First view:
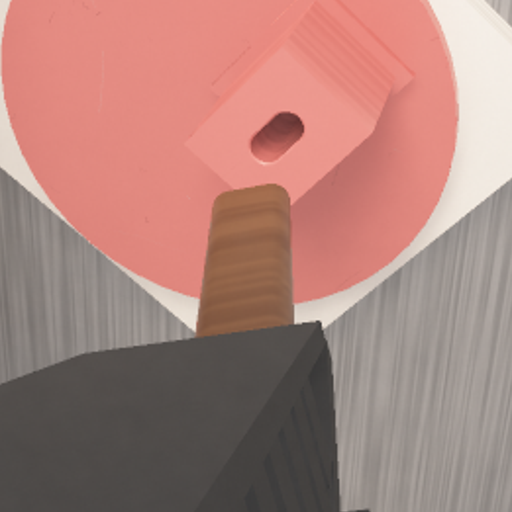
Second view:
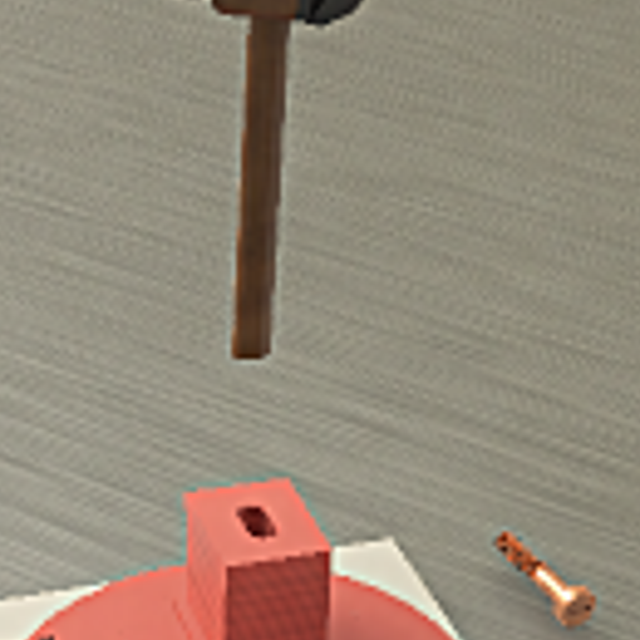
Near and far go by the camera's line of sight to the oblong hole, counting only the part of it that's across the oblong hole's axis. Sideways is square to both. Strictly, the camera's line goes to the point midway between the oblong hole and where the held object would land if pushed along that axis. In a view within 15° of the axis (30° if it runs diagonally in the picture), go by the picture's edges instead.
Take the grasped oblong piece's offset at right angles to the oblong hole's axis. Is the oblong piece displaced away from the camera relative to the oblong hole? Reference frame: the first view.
No

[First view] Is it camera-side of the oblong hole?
Yes.

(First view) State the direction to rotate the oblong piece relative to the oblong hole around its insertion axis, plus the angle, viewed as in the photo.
counterclockwise, 36.9°

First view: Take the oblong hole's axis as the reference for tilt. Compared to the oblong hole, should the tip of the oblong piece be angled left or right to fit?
Right.

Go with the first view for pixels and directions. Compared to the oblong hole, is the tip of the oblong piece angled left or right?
Left.

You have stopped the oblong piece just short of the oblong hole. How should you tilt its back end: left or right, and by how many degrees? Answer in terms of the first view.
Left, 9.9°

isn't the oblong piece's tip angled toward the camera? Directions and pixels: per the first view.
no

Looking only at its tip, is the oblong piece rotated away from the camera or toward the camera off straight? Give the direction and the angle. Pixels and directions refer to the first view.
Away from the camera, 12.5°

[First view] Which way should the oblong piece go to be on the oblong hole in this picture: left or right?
left
